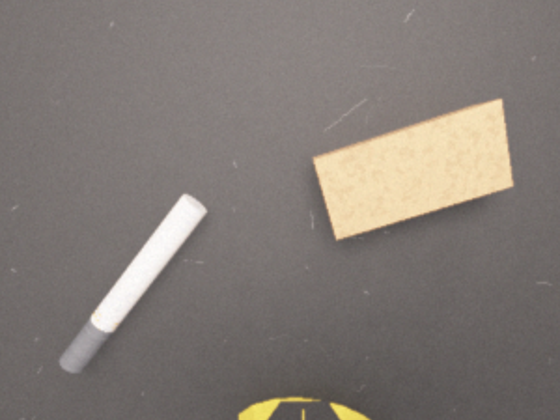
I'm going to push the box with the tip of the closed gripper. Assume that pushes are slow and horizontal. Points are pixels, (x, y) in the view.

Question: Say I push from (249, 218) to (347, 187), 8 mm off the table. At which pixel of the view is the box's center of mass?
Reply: (406, 170)

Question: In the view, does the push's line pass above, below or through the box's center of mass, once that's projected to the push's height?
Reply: Through it

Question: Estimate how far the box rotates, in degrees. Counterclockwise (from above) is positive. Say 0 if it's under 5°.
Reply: 0
